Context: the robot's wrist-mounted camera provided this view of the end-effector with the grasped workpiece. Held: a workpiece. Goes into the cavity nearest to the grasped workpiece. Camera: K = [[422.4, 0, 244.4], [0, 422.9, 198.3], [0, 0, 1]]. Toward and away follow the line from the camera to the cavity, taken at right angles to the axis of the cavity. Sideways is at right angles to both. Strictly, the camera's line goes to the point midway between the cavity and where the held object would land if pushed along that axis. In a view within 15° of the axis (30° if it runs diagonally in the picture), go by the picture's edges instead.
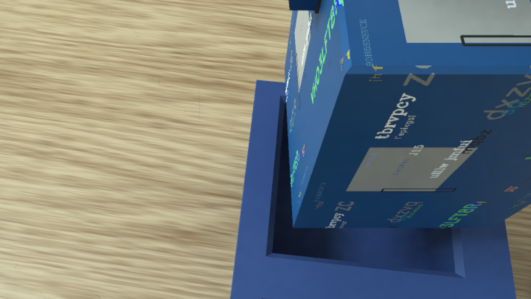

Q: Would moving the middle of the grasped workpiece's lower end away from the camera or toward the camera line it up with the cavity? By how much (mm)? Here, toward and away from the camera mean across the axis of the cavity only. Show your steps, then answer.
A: Bottom at x=378, y=142, cavity at x=364, y=178
Gap along the axis ≈ 14.0 mm
Pushed straight in, it lands at x=366, y=163
Its miss has a component of 14.3 px away from the camera
Scale that way ≈ 2.49 px/mm
Offset = 14.3 / 2.49 = 5.7 mm
Final answer: toward, 5.7 mm
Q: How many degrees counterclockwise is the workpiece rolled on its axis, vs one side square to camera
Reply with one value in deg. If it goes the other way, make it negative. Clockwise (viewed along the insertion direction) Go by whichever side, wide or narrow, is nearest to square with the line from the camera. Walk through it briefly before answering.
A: Across its bottom, its midline runs from x=290, y=142 to x=466, y=142
Square to the camera, that would run from x=301, y=103 to x=462, y=185
So it's rolled about 32° counterclockwise
Final answer: 32
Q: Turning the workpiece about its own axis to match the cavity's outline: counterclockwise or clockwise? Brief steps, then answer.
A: Across its bottom, its midline runs from x=290, y=142 to x=466, y=142
Matched to the cavity, that would run from x=290, y=134 to x=468, y=151
So it's rolled about 6° counterclockwise
Final answer: clockwise
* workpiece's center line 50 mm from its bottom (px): x=449, y=20
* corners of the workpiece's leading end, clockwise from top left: x=286, y=72, x=449, y=72, x=487, y=225, x=295, y=226
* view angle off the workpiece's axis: 35°
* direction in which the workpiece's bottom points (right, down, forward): [-0.01, 0.40, 0.92]
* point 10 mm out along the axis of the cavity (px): x=372, y=164
